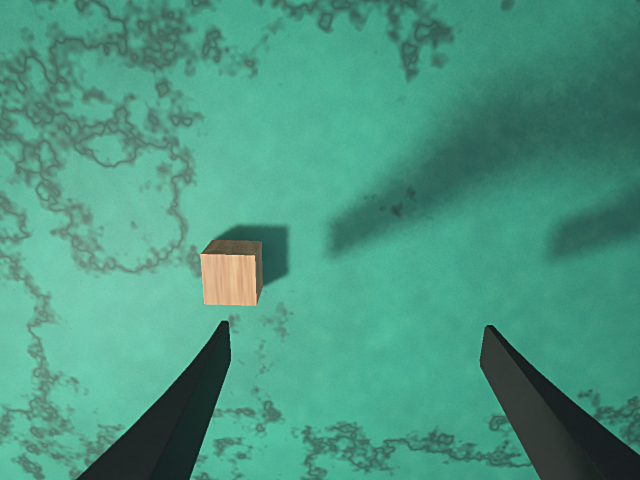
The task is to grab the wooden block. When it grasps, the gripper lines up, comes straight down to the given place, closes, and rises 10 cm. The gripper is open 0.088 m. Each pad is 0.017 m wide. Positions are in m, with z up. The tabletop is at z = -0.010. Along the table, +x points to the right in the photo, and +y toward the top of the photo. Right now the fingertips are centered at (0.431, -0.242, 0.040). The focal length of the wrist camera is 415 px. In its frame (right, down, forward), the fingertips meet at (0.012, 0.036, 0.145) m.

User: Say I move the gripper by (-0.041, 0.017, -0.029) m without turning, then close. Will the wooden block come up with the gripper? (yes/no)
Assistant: no

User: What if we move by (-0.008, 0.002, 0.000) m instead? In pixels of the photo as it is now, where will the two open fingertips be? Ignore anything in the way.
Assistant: (206, 334) and (459, 339)

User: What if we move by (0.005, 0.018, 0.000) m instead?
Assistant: (240, 293) and (502, 298)

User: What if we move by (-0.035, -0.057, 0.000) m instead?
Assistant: (152, 463) and (374, 468)

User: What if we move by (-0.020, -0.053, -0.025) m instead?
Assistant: (207, 410) and (403, 414)

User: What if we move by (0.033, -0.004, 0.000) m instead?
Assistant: (324, 351) and (575, 356)

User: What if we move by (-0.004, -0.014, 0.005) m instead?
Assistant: (218, 382) and (470, 387)

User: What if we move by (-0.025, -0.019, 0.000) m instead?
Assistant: (166, 384) and (407, 389)
